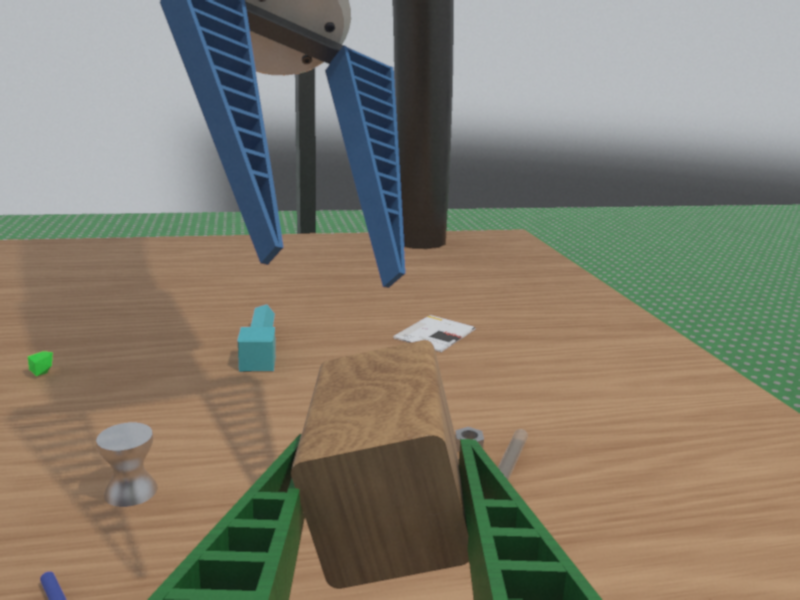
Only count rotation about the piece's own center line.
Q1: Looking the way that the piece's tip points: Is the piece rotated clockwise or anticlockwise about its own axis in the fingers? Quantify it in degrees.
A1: 15° anticlockwise
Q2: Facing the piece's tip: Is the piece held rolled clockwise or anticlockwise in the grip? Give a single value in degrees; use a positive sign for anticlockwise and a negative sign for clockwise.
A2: -15
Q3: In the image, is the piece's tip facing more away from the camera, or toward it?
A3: away
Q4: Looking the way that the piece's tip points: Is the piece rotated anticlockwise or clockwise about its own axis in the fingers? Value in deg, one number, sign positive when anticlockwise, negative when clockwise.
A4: 15
